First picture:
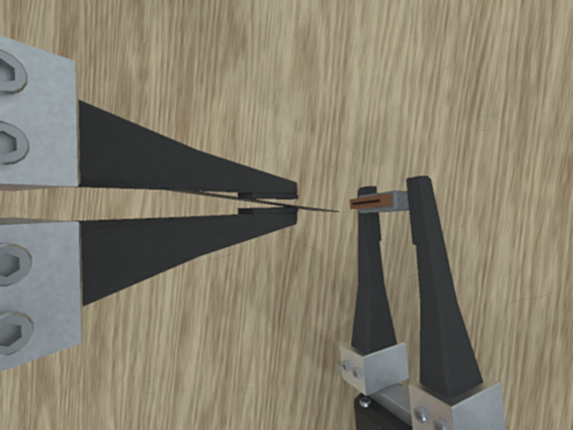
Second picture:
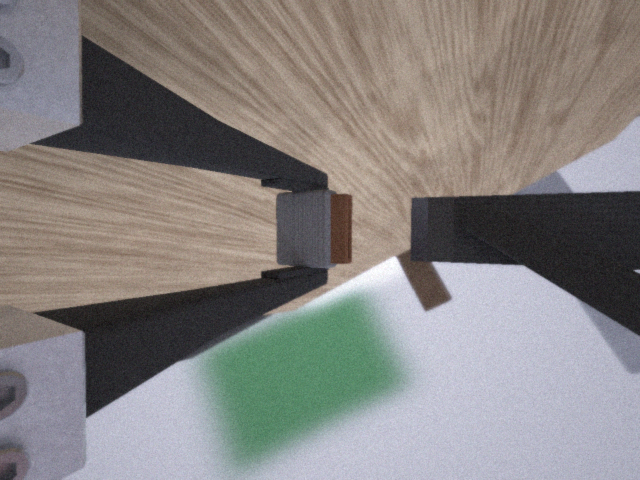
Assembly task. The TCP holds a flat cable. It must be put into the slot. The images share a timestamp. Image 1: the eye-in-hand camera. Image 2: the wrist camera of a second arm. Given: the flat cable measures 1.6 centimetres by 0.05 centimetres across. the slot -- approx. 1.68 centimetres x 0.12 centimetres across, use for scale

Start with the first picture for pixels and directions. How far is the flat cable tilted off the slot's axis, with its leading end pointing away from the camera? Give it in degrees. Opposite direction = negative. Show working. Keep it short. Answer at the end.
If it were straight, the flat cable would be seen about 57° from end-on
It's seen about 57° from end-on
Its back end leans 57 - 57 = 0°
So: 0
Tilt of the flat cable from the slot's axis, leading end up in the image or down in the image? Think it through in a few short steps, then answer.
Leading end at (326, 211)
50 mm back along its center line: (190, 192)
If it were straight, that would be at (189, 213)
The difference has a component of 21.5 px up in the image
At about 3.26 px/mm, that's 21.5 / 3.26 = 6.6 mm
Its back end leans asin(6.6 / 50) = 8° that way, so its leading end points down in the image
So: Down
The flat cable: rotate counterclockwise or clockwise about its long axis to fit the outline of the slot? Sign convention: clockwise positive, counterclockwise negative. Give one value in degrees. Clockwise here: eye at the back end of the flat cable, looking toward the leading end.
-5
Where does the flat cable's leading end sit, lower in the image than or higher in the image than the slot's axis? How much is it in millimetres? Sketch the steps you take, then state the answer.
Leading end at (326, 211), slot at (364, 202)
Gap along the axis ≈ 18.4 mm
Pushed straight in, it lands at (365, 210)
Its miss has a component of 8.2 px down in the image
Scale that way ≈ 2.48 px/mm
Offset = 8.2 / 2.48 = 3.3 mm
So: 3.3 mm lower
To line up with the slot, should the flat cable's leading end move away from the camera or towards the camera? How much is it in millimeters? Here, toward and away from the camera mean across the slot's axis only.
0.3 mm away
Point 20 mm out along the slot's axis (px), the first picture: (322, 202)
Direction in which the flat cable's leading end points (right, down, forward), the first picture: [0.90, 0.12, 0.42]
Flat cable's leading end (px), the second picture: (410, 229)
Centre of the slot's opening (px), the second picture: (349, 228)
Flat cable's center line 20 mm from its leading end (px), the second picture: (501, 229)
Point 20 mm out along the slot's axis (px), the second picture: (420, 229)
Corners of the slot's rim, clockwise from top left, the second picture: (348, 199), (350, 199), (350, 257), (348, 258)
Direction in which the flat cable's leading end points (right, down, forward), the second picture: [-0.92, -0.01, 0.38]
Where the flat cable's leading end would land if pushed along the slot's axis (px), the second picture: (344, 229)
